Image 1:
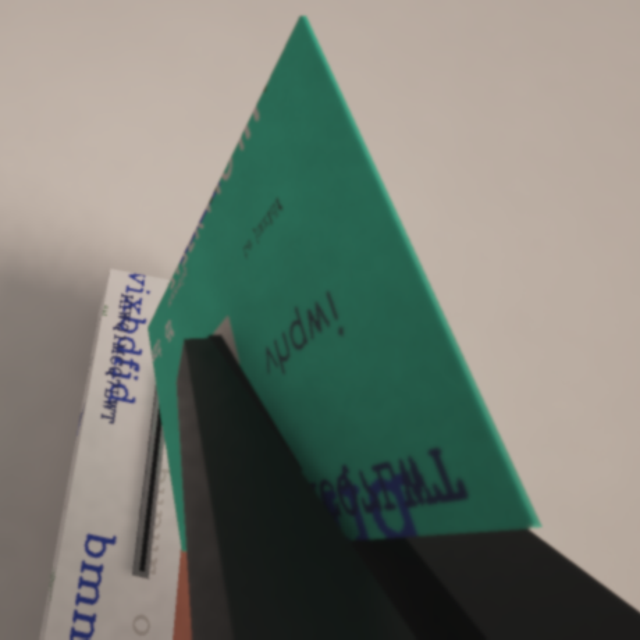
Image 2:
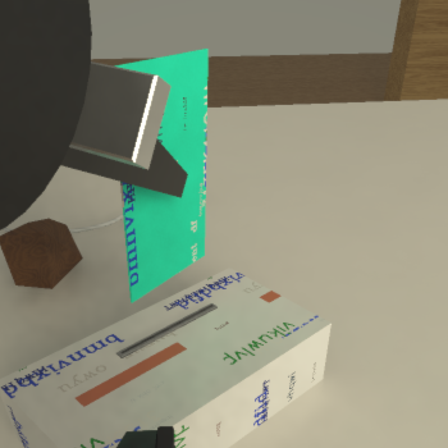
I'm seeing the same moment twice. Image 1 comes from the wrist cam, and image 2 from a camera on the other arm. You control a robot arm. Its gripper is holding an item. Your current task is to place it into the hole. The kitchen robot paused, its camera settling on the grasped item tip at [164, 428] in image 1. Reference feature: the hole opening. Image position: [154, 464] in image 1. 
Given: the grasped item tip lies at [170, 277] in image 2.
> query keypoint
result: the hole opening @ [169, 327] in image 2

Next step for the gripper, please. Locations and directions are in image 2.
Swing the item's tail end 3 deg left, pivoting on its tip. Twist it 15 deg clockwise, as seen from its tail end. Shift the item 2 mm left and 6 mm toward the camera. Then slide it straight in.
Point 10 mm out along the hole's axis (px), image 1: [162, 459]
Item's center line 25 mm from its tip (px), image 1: [193, 398]
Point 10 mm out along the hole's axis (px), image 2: [167, 310]
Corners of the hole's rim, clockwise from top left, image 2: [121, 351], [210, 305], [212, 306], [123, 353]
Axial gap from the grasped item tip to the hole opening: 23 mm
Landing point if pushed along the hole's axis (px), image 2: [174, 320]
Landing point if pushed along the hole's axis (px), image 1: [145, 442]
